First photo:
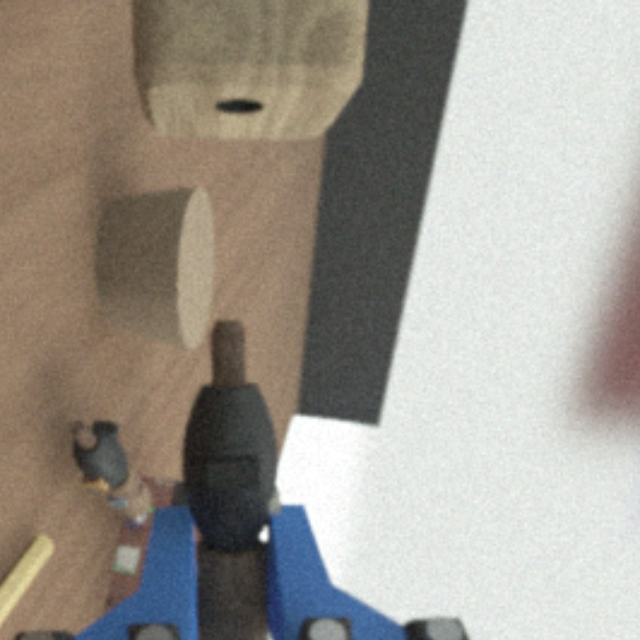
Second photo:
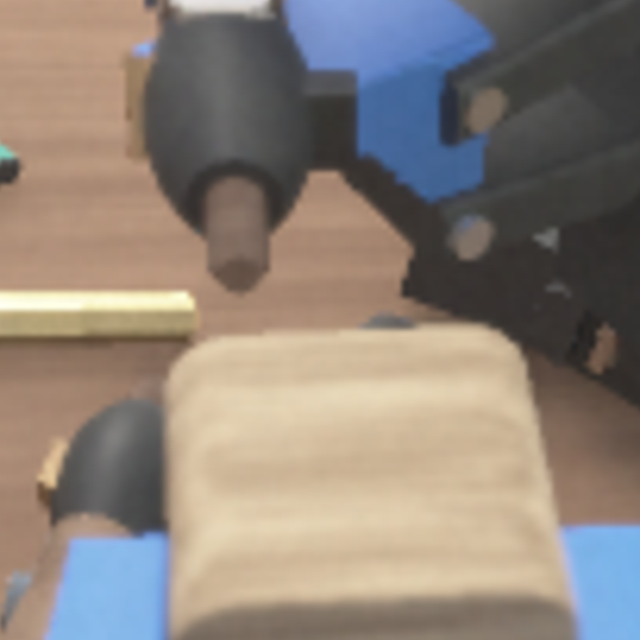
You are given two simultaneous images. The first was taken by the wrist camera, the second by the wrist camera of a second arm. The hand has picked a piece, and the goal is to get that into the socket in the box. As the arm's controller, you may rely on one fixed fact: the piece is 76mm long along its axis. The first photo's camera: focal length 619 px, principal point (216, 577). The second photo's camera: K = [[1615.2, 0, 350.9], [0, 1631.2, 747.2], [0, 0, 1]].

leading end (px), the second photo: (239, 275)
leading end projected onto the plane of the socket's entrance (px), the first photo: (230, 130)
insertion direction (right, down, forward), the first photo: [0.01, -0.92, -0.39]

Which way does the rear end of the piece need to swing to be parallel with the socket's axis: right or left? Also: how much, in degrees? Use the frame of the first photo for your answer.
left, 2°

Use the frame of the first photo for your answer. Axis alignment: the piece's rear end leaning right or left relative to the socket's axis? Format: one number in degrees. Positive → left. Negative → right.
-2
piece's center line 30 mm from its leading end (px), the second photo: (225, 54)

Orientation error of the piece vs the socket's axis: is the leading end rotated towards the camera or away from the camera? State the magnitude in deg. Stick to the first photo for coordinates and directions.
towards, 1°
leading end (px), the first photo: (227, 320)
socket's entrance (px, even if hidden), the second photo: (391, 464)
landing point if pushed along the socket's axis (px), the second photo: (250, 475)
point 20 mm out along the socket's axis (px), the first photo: (235, 302)
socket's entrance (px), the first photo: (239, 106)

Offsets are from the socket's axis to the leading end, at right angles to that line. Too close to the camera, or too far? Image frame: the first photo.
Too far.

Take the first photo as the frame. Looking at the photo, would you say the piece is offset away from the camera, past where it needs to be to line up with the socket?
Yes
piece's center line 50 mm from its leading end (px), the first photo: (232, 632)
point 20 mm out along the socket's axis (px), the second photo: (368, 283)
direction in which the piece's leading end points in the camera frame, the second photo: [0.08, 0.81, -0.58]
